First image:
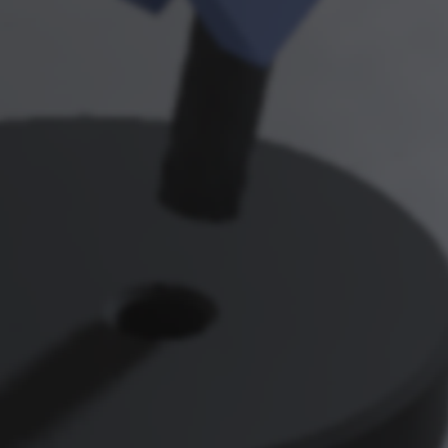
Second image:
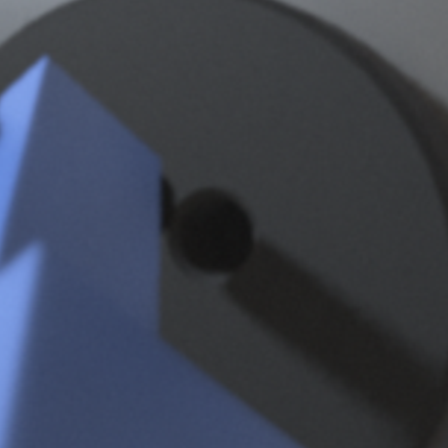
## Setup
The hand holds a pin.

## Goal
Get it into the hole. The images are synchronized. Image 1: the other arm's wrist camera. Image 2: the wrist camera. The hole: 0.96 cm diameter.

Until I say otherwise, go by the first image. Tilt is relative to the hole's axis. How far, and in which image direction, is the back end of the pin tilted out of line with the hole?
9° to the right
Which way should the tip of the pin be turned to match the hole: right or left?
Right
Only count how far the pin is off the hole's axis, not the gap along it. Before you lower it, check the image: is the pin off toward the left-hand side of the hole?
No
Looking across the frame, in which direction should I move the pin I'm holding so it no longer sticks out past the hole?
To the left.
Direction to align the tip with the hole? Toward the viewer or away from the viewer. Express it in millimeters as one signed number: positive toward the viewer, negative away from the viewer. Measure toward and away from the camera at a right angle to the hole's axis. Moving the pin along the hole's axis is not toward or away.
5
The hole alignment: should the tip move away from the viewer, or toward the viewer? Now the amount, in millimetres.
5 mm toward
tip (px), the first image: [198, 203]
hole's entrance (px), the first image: [161, 311]
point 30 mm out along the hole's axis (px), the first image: [168, 33]
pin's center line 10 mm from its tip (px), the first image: [217, 110]
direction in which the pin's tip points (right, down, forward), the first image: [-0.19, 0.83, 0.52]
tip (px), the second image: [141, 205]
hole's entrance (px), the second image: [212, 236]
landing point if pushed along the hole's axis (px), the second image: [178, 204]
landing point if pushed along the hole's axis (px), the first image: [195, 290]
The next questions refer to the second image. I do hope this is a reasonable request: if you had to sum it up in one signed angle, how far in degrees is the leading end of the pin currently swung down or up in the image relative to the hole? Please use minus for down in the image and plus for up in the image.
-10°
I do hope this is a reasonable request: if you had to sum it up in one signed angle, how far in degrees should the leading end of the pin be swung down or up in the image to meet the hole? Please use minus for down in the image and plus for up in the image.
+10°
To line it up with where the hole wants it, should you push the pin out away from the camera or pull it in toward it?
Pull in
